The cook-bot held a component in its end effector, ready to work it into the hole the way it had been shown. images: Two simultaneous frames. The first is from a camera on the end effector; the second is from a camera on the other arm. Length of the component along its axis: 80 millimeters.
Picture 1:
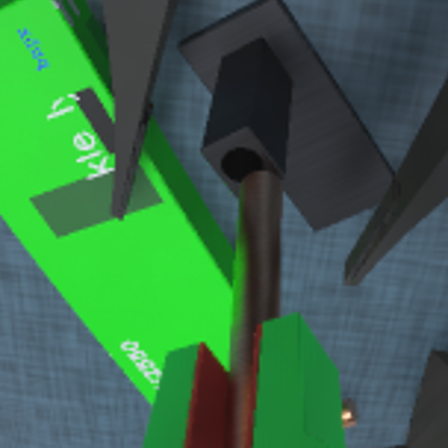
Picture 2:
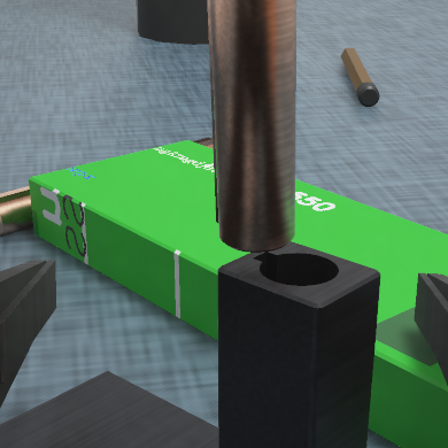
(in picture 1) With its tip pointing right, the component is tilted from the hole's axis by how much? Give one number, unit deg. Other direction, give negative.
-2
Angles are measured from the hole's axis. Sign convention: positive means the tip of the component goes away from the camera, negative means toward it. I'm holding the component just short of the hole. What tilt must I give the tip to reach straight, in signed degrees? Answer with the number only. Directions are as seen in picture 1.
-3
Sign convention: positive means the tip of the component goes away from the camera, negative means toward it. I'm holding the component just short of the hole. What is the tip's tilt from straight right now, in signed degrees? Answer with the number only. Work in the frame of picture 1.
3
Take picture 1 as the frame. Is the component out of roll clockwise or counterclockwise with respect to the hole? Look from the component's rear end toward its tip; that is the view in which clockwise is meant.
Clockwise
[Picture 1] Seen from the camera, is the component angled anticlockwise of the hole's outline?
No
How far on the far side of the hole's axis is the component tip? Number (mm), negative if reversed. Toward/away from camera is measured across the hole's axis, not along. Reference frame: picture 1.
3
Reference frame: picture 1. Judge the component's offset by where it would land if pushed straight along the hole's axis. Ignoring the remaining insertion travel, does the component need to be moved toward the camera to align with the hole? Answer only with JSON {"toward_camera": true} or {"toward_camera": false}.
{"toward_camera": true}
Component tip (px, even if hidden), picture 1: [261, 186]
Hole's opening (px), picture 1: [242, 165]
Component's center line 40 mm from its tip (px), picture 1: [256, 308]
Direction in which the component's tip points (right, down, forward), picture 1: [-0.07, -0.59, 0.80]
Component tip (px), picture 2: [257, 237]
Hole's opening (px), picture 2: [298, 268]
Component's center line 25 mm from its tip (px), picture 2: [253, 31]
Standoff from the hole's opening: 3 mm
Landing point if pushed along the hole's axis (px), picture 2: [256, 262]
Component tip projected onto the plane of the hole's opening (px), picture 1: [262, 177]
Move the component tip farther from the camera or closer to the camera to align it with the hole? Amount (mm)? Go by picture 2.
Closer, 2 mm
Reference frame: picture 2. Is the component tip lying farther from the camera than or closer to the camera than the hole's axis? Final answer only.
Farther
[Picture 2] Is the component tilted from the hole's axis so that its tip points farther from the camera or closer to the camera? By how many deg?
Farther, 3 deg
